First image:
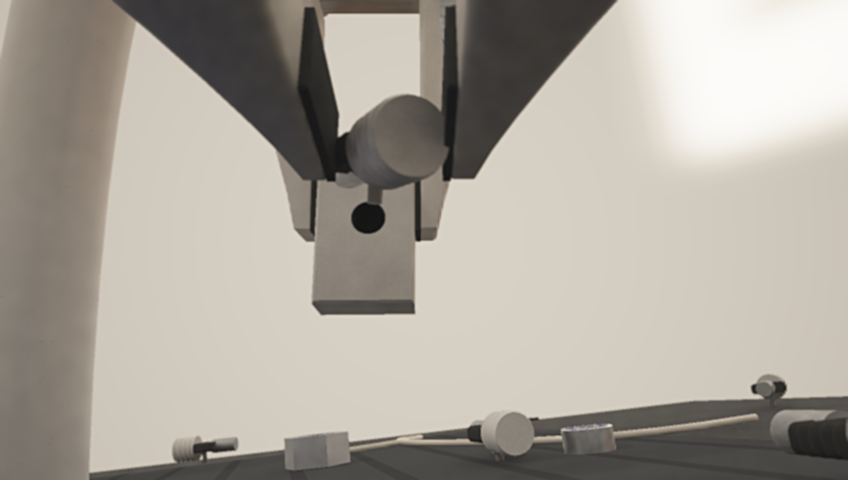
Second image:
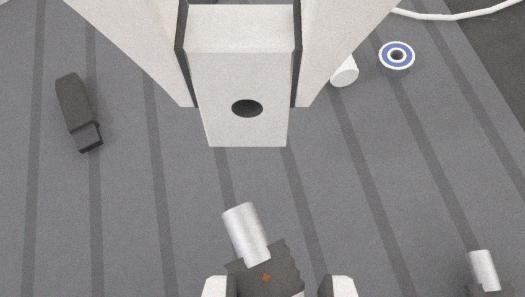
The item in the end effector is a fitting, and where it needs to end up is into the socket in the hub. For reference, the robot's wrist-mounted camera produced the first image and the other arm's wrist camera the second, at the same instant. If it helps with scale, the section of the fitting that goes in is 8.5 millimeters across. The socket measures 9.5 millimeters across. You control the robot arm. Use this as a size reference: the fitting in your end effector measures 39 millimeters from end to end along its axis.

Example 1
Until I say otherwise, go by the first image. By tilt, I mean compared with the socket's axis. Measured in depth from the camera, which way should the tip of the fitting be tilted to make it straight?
Toward the camera
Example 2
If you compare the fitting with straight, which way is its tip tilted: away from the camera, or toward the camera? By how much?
Away from the camera, 21 degrees
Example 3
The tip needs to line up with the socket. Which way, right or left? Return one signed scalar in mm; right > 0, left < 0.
2
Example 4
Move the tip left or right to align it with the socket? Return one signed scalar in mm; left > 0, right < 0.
-2
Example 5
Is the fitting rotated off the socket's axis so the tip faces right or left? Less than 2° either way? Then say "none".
left
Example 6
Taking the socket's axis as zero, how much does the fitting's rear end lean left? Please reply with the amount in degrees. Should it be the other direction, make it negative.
-19
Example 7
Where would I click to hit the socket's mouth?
(368, 217)
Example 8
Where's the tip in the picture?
(346, 170)
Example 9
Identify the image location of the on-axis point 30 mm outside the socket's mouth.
(356, 171)
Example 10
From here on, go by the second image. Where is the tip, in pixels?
(236, 208)
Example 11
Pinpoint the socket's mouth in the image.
(247, 108)
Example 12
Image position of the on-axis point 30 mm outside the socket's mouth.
(244, 204)
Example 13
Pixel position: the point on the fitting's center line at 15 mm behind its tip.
(259, 263)
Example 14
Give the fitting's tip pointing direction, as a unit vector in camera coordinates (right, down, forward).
[-0.40, -0.89, 0.21]
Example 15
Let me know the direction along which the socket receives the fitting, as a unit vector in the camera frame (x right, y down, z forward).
[0.00, -0.87, 0.49]
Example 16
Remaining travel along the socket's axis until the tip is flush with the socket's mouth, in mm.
31 mm
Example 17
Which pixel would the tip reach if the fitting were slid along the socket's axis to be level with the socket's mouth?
(240, 109)
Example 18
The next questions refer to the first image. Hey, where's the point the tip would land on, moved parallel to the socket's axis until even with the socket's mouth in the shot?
(360, 218)
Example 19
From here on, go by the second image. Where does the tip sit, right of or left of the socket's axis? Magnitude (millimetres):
2 mm left
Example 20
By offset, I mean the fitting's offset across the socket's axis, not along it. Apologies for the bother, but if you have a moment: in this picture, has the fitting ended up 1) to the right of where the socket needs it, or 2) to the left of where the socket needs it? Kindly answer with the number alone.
2
